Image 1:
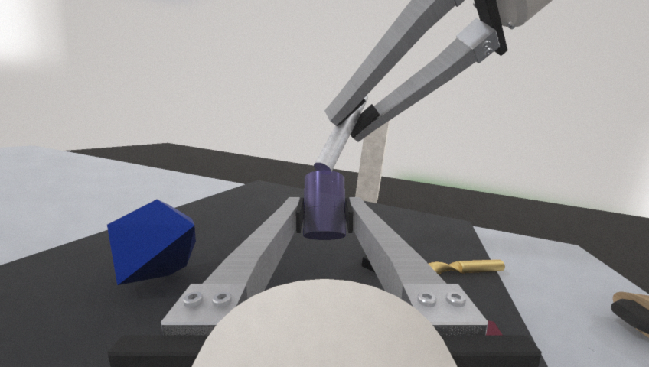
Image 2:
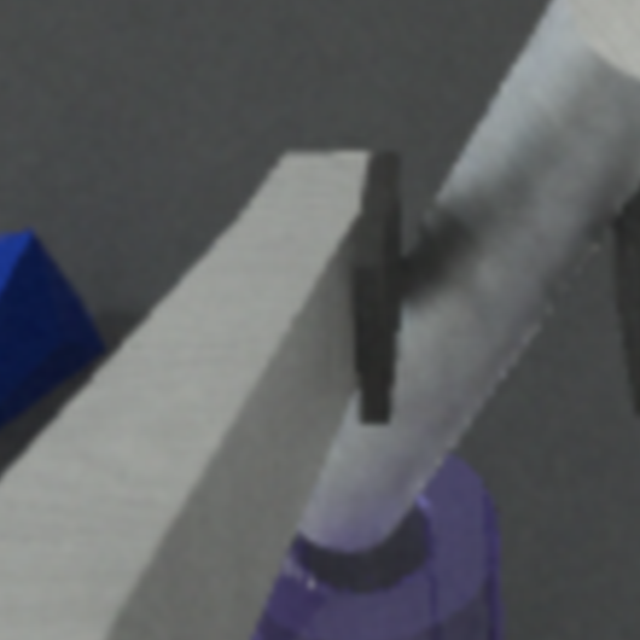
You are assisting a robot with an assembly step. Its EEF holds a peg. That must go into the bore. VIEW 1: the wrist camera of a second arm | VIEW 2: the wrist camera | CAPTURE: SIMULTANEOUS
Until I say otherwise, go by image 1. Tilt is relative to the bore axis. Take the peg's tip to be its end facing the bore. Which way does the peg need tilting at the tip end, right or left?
Right
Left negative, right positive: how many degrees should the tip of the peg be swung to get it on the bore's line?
23°
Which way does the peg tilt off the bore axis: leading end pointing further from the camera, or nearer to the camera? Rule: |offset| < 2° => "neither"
nearer
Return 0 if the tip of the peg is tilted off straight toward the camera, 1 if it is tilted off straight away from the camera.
0
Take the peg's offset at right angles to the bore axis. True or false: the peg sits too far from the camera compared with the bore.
False
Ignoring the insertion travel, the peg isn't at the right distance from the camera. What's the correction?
Move it farther from the camera.
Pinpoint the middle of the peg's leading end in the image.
(322, 168)
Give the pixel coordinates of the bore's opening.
(324, 178)
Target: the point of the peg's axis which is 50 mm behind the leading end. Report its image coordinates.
(347, 121)
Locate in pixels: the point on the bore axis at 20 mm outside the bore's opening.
(324, 153)
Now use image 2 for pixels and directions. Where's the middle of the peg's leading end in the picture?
(340, 489)
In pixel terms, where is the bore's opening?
(365, 533)
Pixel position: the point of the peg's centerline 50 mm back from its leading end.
(507, 234)
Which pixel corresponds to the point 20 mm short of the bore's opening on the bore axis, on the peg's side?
(353, 403)
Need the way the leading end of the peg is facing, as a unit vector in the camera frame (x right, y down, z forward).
[-0.34, 0.59, 0.73]
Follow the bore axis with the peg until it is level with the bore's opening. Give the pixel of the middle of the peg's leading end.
(345, 533)
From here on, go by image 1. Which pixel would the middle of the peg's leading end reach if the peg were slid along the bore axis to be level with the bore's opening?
(322, 177)
